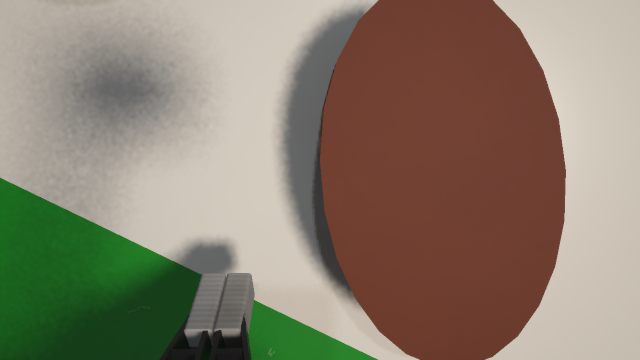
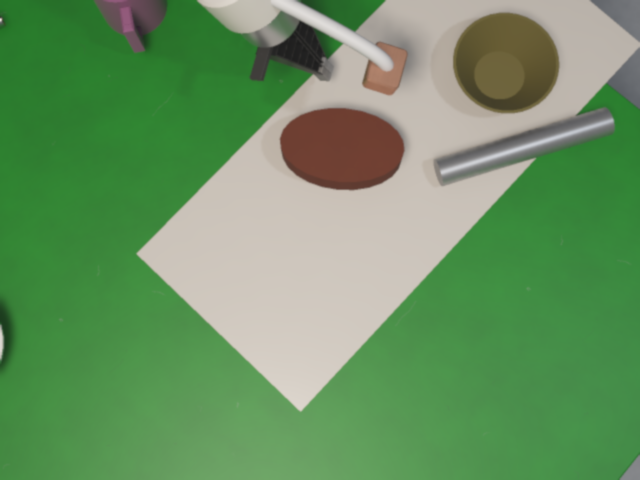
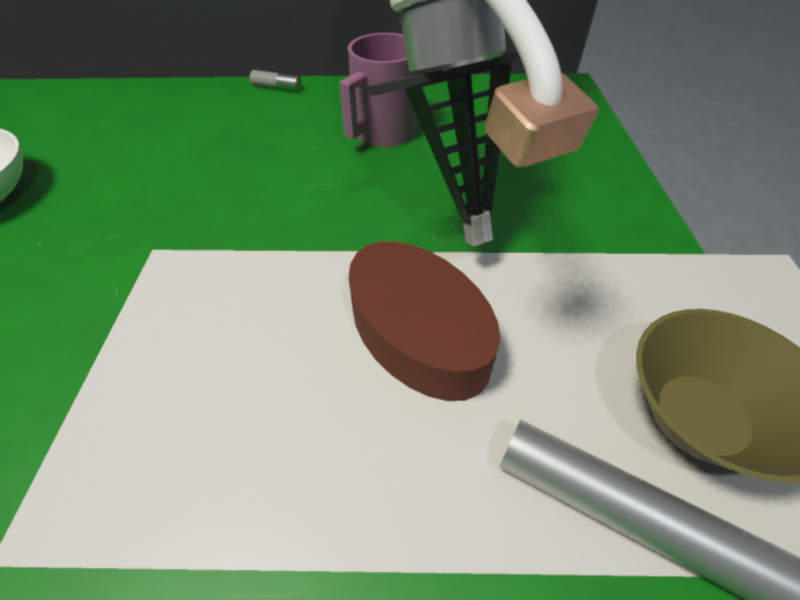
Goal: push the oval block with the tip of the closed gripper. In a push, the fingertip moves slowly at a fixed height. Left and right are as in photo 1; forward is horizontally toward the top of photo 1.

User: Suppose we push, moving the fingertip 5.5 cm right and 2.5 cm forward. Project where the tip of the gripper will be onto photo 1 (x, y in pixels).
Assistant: (376, 220)

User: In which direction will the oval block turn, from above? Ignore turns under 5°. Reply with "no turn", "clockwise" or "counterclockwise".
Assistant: no turn
